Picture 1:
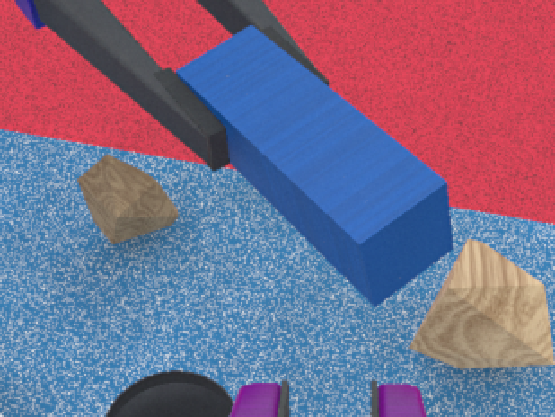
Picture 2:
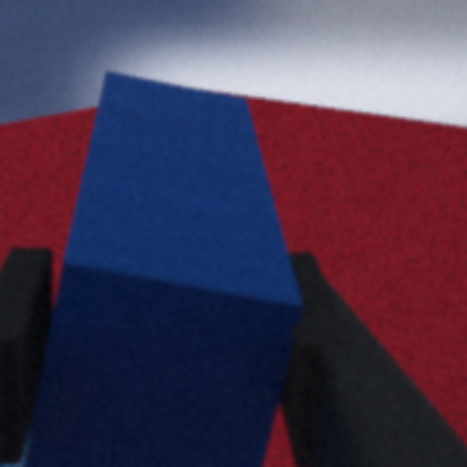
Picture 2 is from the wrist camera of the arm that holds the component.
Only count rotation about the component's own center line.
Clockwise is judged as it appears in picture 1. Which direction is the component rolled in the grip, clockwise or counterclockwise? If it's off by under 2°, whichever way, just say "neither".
Counterclockwise
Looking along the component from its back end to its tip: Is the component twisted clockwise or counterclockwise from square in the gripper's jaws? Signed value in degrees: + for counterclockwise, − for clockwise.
-10
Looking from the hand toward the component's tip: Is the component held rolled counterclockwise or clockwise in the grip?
Clockwise
